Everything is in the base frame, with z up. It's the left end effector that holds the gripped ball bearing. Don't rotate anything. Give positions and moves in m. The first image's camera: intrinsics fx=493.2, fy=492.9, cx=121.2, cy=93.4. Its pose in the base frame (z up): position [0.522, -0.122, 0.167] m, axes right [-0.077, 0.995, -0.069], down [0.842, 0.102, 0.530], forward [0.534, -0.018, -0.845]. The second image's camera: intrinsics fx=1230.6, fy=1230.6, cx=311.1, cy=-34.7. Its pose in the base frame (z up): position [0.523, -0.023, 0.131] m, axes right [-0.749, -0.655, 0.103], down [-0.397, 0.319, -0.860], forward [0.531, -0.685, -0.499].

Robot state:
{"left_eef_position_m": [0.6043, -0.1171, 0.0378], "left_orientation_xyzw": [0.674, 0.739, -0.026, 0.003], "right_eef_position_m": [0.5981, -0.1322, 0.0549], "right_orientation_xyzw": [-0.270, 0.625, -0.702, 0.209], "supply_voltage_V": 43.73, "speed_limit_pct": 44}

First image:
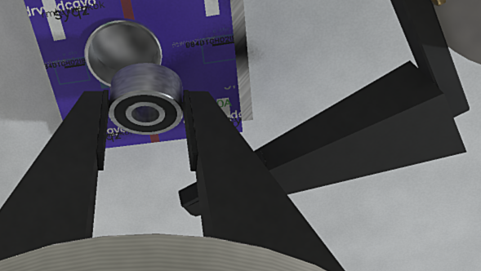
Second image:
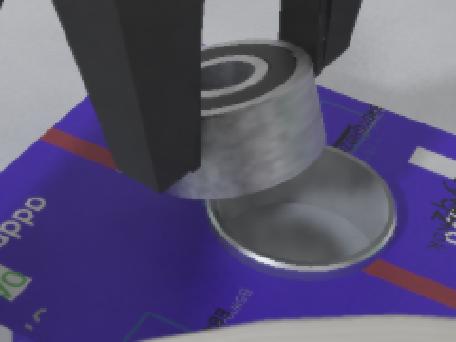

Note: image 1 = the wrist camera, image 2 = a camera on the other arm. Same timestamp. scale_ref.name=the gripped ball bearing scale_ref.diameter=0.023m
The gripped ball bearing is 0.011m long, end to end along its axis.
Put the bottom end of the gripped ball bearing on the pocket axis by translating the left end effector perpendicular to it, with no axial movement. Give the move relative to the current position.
[-0.0048, -0.0086, 0.0000]
